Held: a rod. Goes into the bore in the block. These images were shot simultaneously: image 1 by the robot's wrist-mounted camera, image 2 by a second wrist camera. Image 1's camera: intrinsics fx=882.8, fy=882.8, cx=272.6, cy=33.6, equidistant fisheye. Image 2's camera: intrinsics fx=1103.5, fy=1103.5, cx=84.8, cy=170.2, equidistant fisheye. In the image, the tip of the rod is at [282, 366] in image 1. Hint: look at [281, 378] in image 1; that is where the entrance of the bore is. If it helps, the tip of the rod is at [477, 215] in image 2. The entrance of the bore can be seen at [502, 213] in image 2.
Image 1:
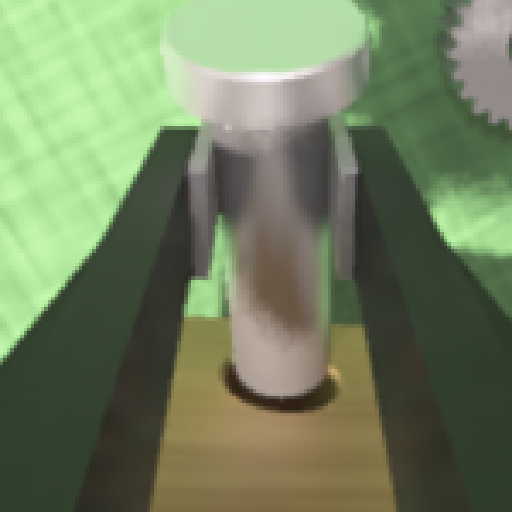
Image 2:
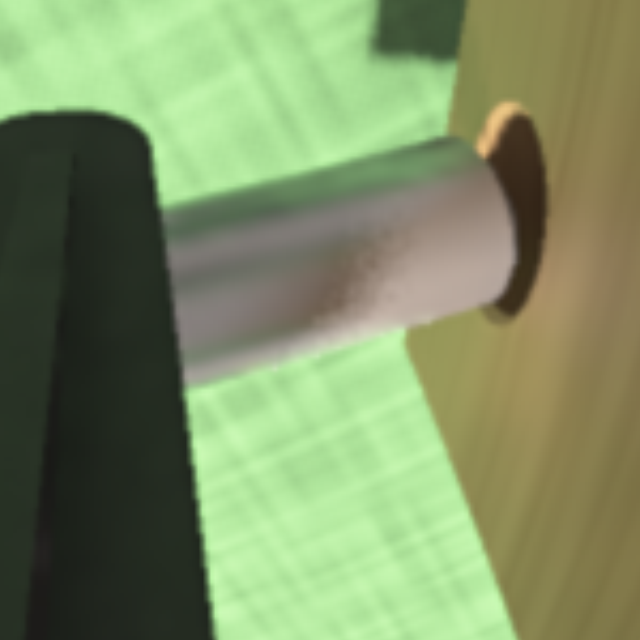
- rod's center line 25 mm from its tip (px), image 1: [276, 246]
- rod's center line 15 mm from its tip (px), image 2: [322, 259]
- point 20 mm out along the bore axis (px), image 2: [277, 203]
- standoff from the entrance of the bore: 2.5 mm
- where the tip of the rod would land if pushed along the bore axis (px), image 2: [504, 217]
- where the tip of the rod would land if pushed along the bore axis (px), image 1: [280, 379]
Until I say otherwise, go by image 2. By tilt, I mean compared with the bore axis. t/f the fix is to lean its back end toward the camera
false
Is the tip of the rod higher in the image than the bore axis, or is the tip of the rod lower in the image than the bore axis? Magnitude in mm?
0.3 mm lower
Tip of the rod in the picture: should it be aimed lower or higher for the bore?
lower
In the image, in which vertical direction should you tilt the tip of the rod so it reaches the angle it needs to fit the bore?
Down
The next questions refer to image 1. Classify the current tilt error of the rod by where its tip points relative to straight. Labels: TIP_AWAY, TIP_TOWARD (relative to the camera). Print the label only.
TIP_AWAY
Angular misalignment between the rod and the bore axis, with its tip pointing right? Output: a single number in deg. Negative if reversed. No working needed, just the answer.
7
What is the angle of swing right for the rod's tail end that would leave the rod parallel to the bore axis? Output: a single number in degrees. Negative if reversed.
7
